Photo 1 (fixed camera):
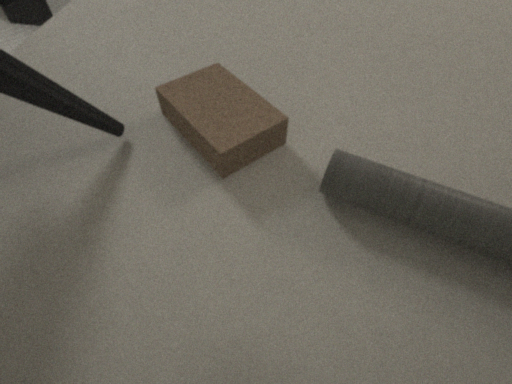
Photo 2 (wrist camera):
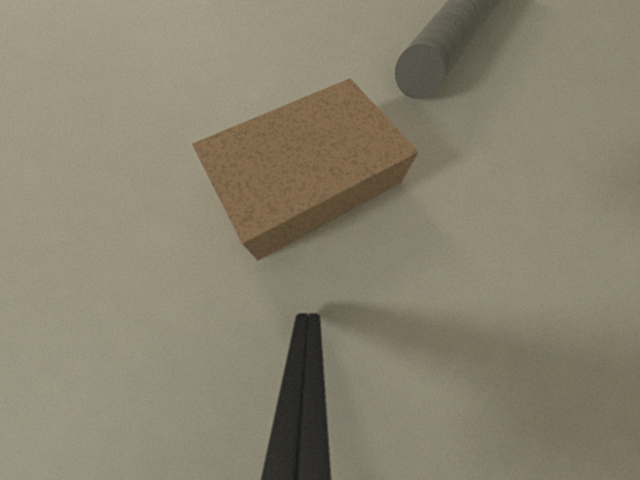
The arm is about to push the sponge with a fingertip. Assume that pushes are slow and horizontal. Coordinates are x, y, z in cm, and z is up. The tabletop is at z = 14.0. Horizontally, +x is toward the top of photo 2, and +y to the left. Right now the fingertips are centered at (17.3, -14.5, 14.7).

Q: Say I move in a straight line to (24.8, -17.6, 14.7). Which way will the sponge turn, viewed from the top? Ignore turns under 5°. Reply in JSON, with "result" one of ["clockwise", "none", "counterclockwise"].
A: {"result": "counterclockwise"}

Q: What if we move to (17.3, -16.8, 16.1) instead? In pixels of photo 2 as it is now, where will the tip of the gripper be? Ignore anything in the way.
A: (360, 315)

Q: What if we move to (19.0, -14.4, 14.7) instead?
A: (306, 281)
